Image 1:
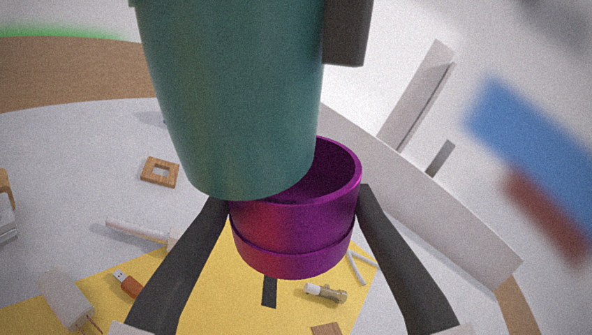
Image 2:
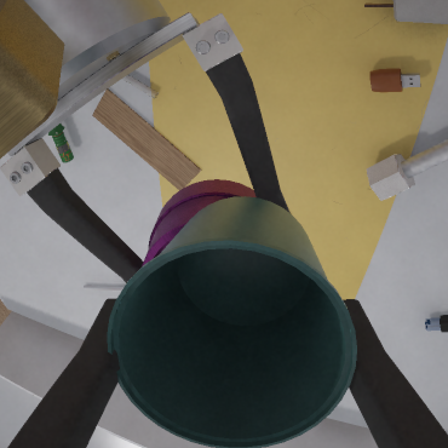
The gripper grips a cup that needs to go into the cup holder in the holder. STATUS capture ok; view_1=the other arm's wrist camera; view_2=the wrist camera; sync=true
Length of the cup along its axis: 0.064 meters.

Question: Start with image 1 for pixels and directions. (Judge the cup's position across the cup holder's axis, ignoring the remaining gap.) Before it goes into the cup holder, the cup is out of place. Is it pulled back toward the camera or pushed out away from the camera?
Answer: Pulled back
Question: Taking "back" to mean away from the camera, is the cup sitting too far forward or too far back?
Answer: too far forward
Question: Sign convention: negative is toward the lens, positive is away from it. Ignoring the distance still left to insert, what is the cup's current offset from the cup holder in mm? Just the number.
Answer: -6
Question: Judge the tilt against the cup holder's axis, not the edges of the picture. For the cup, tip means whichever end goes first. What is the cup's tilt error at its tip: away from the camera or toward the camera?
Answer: The tip is off by 9° away from the camera.
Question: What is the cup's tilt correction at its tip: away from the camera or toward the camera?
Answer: The tip needs 9° toward the camera.
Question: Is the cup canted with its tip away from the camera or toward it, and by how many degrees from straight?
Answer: Tip away from the camera, 9°
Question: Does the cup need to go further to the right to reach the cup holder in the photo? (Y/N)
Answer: Y
